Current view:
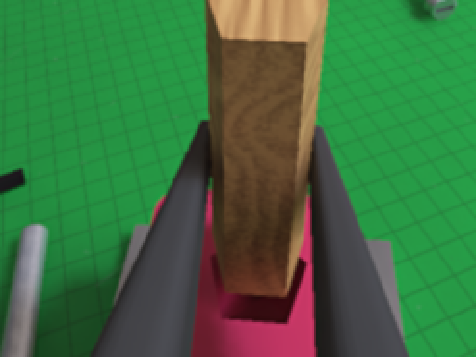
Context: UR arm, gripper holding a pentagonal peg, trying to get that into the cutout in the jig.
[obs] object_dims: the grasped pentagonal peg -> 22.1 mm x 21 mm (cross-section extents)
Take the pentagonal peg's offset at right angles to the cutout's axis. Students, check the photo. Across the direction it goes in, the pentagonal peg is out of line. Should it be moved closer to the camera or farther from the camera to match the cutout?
Closer
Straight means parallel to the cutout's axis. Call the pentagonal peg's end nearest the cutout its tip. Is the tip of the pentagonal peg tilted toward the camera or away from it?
away
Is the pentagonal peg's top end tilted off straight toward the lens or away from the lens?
Toward the lens, 4 degrees.
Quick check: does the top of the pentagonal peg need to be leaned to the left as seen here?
Yes.
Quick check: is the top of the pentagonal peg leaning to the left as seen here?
No.
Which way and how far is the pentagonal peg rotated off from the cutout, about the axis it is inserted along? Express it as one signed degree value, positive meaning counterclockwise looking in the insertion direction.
+2°
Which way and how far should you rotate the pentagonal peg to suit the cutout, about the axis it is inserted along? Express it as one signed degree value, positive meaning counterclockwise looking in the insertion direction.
-2°
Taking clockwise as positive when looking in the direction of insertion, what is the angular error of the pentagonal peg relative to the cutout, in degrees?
-2°
